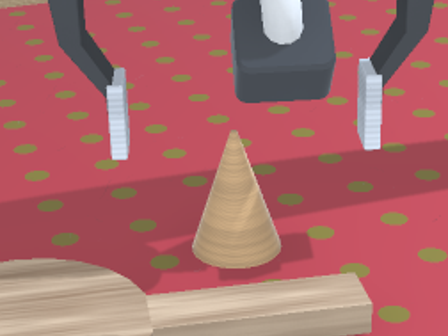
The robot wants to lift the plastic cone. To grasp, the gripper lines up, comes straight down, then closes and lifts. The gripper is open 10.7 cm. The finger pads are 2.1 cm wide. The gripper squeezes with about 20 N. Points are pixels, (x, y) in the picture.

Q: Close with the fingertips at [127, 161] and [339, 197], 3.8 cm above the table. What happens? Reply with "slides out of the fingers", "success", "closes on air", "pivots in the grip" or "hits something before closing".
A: success
